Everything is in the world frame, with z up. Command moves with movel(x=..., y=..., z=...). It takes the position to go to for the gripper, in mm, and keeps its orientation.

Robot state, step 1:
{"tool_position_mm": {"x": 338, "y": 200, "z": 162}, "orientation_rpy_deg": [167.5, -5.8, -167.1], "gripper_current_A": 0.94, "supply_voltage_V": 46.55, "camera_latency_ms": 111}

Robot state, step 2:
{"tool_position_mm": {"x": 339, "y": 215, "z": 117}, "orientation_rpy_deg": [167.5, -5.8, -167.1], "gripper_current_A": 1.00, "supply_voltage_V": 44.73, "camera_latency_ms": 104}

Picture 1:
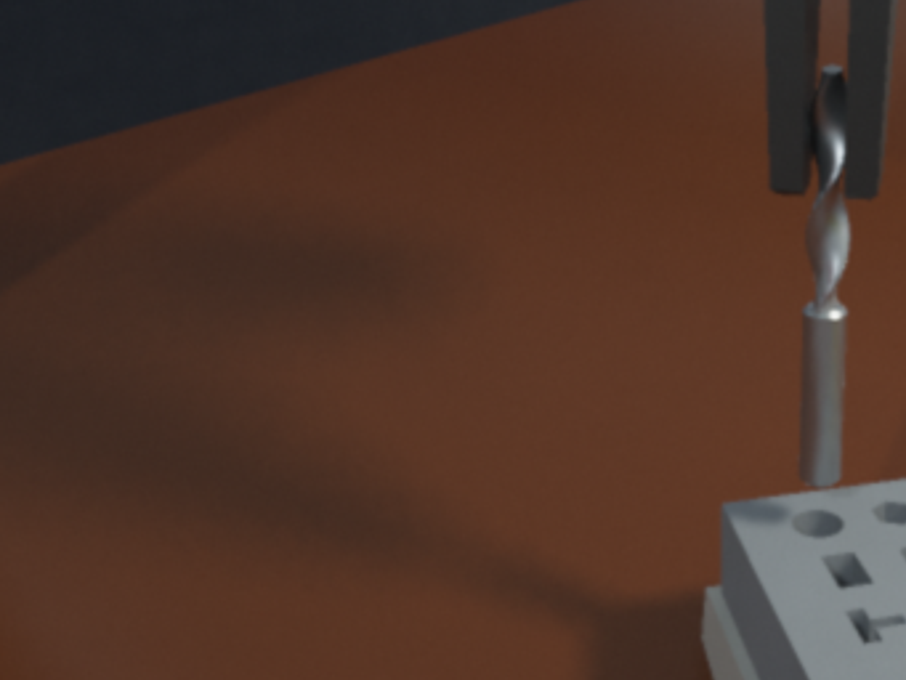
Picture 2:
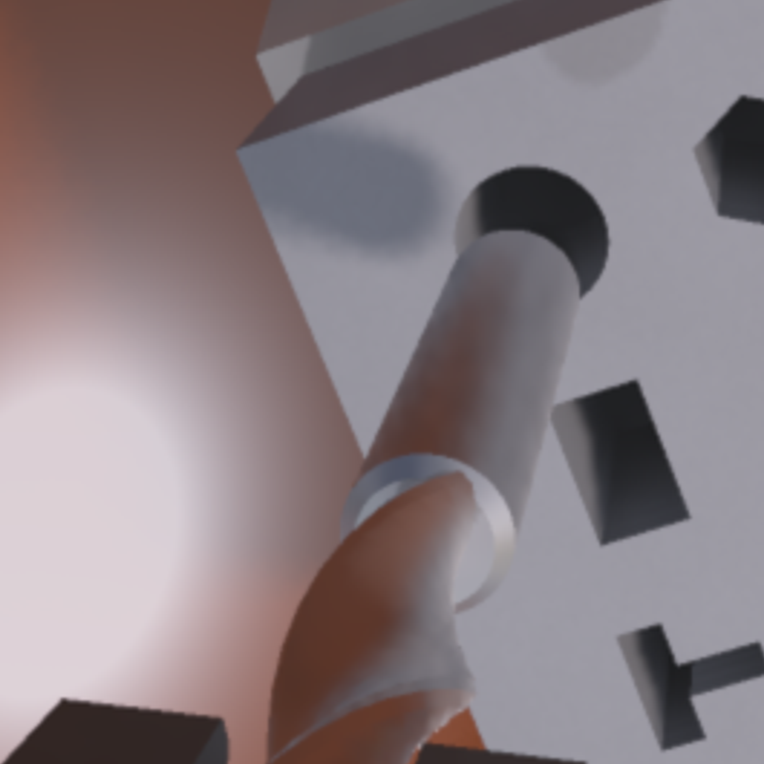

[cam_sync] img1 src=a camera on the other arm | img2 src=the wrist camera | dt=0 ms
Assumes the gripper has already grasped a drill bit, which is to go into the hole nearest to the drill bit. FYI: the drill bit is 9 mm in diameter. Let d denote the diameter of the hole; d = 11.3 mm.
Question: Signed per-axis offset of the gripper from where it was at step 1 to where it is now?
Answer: {"x": 1, "y": 15, "z": -45}
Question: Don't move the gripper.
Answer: movel(x=339, y=215, z=117)
